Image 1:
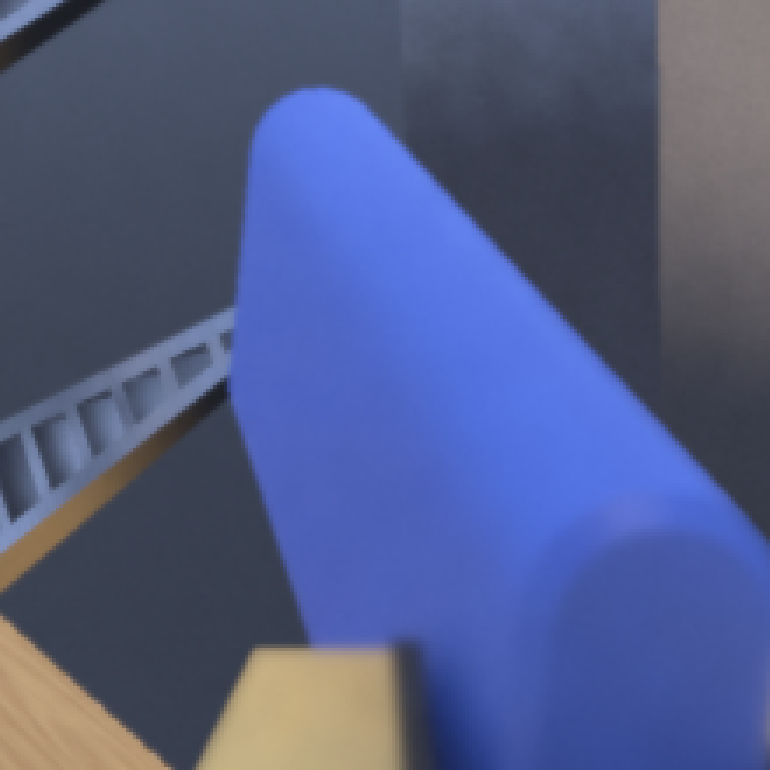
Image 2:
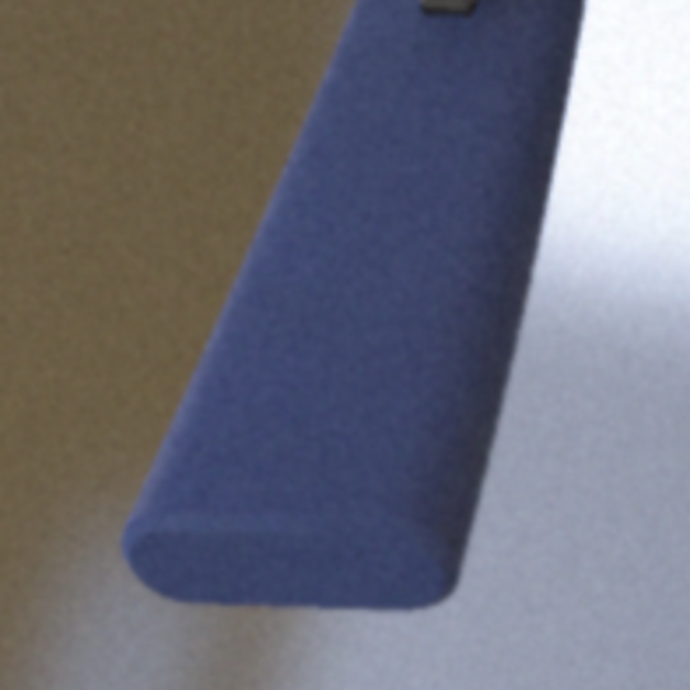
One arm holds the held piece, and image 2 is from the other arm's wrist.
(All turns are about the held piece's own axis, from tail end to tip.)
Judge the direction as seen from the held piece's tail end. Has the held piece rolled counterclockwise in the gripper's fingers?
No

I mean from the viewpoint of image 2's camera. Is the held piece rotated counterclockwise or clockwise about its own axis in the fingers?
Counterclockwise

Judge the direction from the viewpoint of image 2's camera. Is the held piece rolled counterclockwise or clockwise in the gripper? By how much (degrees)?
6° counterclockwise

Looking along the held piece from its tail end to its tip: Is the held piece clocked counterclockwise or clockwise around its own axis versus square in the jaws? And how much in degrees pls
6° clockwise
